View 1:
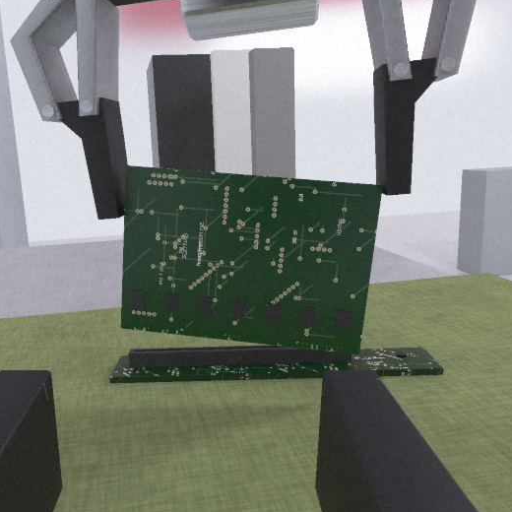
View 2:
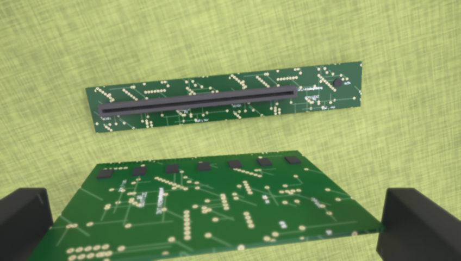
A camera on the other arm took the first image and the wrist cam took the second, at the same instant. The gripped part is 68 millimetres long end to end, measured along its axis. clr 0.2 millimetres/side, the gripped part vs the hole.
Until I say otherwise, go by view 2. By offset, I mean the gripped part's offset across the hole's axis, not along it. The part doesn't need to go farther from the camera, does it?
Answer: No, it doesn't.
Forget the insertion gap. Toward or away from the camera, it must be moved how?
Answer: Toward the camera
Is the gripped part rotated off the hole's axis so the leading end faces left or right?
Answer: Left
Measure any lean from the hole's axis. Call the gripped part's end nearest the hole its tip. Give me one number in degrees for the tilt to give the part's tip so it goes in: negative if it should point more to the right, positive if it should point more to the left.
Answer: -6°
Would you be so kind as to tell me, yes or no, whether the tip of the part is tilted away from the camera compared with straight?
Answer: Yes
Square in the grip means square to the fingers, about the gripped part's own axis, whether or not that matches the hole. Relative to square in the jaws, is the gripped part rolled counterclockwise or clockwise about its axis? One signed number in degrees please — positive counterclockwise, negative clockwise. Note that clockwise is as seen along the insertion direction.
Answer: 0
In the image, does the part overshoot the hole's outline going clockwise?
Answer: Yes.
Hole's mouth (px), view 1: (238, 347)
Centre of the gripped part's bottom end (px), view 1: (237, 340)
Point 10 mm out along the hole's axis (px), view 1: (237, 327)
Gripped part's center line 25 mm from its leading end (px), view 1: (242, 282)
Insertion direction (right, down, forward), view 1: [0.05, 0.98, 0.21]
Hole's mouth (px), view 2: (198, 102)
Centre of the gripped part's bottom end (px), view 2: (202, 157)
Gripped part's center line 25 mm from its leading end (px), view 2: (207, 179)
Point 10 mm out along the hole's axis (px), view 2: (197, 105)
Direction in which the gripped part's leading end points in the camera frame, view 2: [-0.17, -0.27, 0.95]
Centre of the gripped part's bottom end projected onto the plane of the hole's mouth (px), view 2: (203, 148)
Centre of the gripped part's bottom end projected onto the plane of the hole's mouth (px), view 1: (238, 370)
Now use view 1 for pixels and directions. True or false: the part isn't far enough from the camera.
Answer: True
